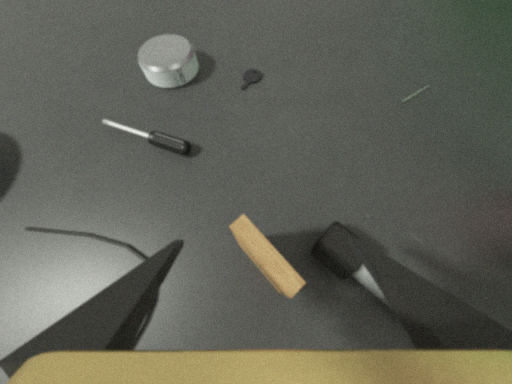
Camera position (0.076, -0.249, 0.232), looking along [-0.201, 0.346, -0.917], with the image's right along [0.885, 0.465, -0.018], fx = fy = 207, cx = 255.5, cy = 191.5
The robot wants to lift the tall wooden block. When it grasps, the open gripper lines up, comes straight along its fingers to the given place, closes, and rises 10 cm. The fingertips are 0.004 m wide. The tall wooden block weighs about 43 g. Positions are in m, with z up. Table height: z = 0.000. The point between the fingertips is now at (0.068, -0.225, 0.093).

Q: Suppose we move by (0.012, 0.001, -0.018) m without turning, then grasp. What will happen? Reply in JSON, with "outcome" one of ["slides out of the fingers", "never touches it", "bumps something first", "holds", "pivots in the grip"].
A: {"outcome": "holds"}
